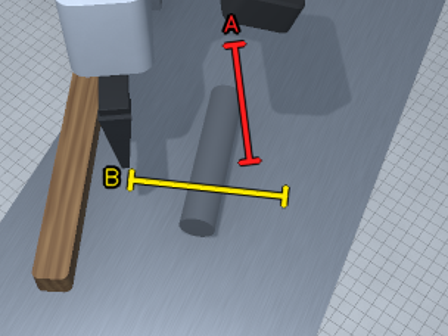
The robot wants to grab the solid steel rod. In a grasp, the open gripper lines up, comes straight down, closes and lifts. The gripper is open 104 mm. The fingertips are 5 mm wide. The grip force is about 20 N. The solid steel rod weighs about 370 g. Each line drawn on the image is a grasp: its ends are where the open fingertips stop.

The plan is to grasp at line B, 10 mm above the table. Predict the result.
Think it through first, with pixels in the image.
Open fingertips: (131, 179) and (284, 196)
Way in: clear.
The fingers overlap it by 13 mm from their tips.
Width at the pads: 23 mm
Once gripped, the pads press on it head-on.
Weight: about 370 g
Center of mass: (212, 158), 23 mm horizontally from the middle of where it's gripped
The pads can hold that.
Answer: It's held firmly, and lifts cleanly.
